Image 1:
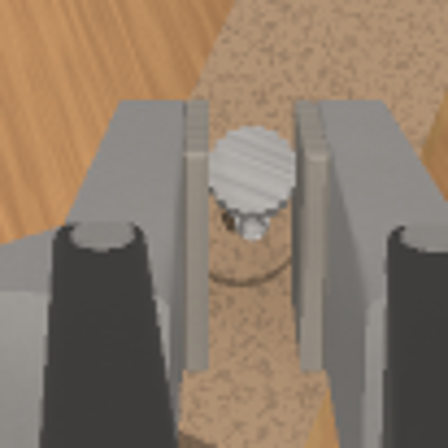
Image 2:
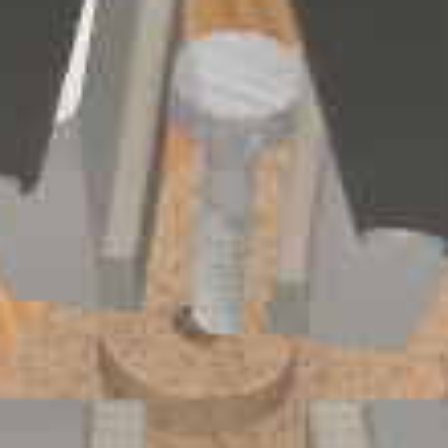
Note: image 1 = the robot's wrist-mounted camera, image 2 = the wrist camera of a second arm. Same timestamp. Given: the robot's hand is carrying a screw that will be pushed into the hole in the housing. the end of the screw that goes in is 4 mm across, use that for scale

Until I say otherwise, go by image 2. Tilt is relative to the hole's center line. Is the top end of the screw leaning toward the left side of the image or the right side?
Left side
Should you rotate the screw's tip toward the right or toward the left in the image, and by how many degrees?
Toward the left, 2°
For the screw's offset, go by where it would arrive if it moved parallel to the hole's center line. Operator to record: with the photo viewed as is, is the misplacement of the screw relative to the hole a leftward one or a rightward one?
Rightward
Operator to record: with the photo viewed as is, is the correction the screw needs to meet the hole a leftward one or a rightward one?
Leftward
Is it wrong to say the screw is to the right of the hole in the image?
No
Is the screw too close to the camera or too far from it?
Too close
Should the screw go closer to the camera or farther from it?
Farther
